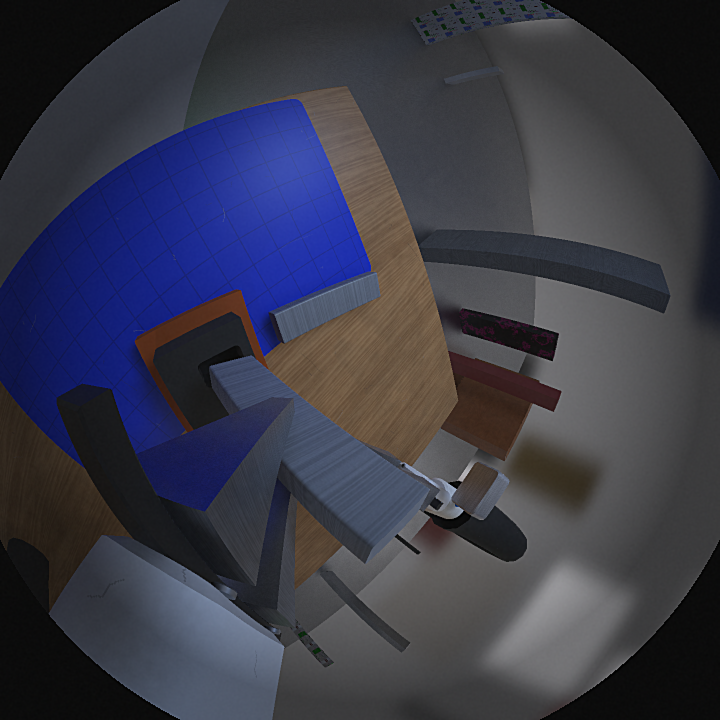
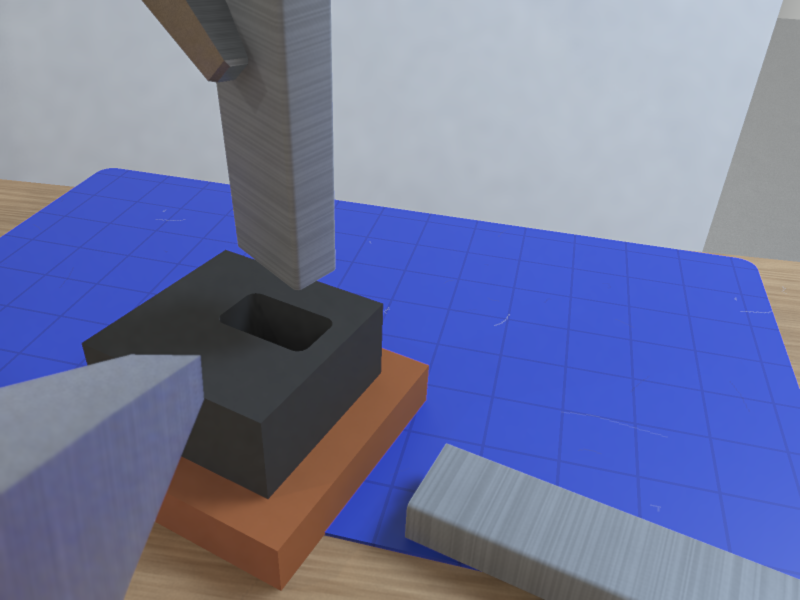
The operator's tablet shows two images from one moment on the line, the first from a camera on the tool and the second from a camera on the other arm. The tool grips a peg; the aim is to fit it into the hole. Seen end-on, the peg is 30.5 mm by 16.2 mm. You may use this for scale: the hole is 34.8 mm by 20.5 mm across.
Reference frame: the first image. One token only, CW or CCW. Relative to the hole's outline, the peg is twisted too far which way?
CW

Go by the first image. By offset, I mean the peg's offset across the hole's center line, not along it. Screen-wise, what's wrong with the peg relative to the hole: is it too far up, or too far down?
It's too far up on the screen.

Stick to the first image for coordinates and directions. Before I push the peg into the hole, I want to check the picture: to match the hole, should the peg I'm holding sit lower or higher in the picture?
lower

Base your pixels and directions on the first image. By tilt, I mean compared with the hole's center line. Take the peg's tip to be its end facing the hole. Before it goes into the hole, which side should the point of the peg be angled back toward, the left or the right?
It should be angled back toward the right.

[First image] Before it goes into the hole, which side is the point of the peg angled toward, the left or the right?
It's angled toward the left.

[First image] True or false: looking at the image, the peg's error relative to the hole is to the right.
True

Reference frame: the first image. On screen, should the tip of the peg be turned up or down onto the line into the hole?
down

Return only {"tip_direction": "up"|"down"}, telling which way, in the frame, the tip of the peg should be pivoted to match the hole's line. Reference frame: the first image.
{"tip_direction": "down"}

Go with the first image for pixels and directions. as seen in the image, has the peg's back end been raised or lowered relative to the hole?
it's been lowered.
